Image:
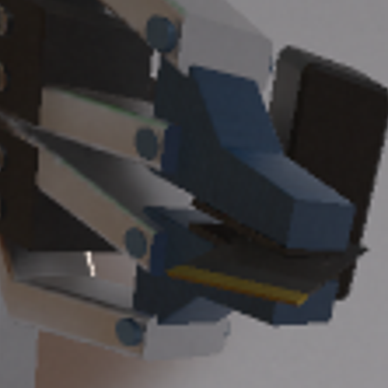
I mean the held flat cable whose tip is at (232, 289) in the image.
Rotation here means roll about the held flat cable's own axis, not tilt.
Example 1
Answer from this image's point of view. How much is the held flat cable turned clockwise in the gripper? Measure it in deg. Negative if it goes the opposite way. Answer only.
-8.5
